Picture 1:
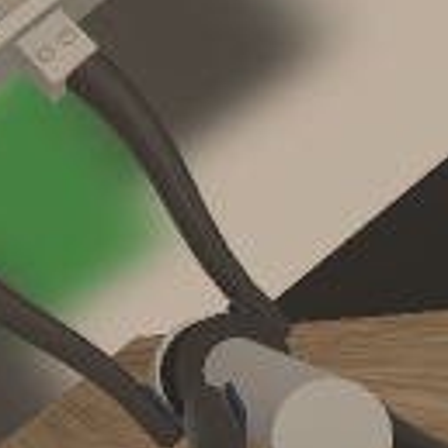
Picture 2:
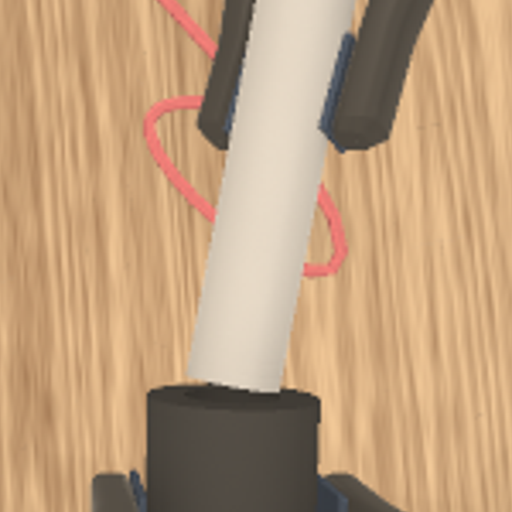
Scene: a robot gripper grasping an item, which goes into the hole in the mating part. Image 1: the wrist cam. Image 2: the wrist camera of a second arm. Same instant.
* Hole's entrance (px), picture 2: [231, 395]
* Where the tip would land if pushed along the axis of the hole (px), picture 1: [235, 371]
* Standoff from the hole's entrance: 2.2 mm
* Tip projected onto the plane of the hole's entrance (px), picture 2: [231, 395]

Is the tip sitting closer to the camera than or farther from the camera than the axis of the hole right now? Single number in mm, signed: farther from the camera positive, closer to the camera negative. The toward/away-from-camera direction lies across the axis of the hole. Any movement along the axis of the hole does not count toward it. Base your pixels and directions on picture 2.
0.0
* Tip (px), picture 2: [231, 383]
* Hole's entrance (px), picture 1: [235, 371]

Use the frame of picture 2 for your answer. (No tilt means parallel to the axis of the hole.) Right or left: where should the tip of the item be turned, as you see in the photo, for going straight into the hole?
right

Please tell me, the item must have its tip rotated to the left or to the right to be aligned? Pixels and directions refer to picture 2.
To the right.
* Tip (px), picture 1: [237, 371]
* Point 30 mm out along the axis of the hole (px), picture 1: [271, 367]
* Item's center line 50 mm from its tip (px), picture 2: [284, 107]

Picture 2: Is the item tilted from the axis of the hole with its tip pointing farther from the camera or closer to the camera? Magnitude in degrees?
Closer, 4°

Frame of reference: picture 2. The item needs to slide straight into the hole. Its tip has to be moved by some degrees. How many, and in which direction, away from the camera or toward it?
4 degrees, away from the camera.
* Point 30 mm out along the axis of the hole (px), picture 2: [236, 229]
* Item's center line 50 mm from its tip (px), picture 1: [281, 402]

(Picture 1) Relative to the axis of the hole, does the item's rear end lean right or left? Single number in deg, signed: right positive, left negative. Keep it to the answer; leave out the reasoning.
-6

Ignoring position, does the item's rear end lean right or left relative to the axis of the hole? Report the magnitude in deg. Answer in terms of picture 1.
Left, 6°

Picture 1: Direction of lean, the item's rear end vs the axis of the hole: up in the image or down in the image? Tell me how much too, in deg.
Down, 8°

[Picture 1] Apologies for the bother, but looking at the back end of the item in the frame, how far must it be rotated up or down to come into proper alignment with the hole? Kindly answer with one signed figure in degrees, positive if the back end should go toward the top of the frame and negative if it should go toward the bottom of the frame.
+8°
